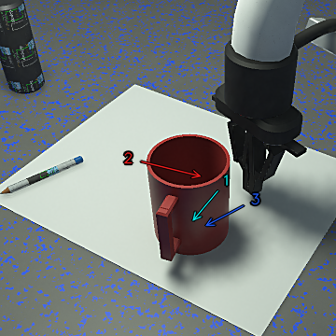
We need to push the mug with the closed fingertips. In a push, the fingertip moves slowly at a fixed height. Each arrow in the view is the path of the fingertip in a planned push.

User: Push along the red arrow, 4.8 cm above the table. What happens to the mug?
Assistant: It slides, and turns clockwise by about 45° (seen from above).
